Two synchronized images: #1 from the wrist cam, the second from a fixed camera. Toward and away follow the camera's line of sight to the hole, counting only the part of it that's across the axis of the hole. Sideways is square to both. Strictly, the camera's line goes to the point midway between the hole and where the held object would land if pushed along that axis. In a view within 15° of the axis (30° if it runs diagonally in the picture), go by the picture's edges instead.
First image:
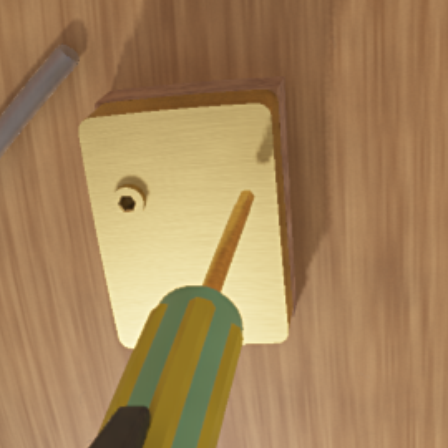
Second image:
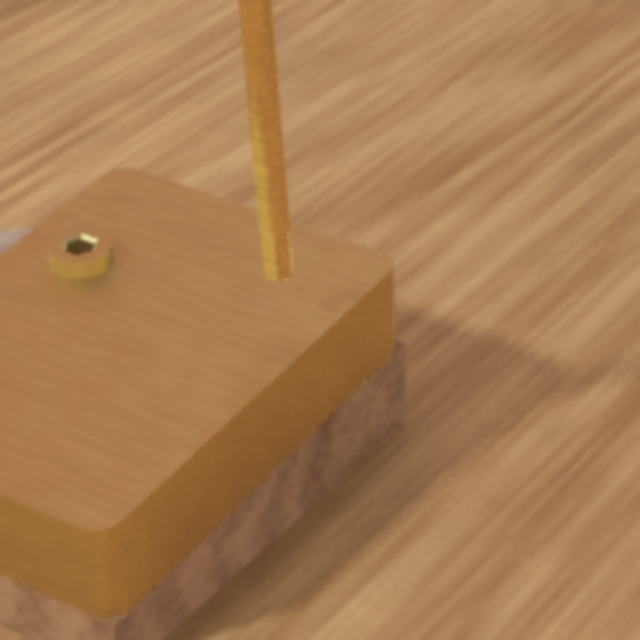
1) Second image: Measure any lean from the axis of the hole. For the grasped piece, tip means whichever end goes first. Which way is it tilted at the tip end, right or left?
right
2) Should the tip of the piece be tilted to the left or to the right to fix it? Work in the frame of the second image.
The tip should be tilted to the left.
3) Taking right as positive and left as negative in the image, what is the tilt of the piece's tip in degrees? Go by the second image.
2°
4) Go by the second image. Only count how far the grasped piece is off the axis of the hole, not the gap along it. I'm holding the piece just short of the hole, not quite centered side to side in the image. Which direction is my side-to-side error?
Rightward.
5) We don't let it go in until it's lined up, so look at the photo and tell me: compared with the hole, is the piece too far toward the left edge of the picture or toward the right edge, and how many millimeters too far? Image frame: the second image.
Toward the right edge, 35.6 mm
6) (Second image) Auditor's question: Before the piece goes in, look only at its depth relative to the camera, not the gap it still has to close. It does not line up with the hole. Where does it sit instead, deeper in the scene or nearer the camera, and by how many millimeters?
Nearer the camera, 25.2 mm
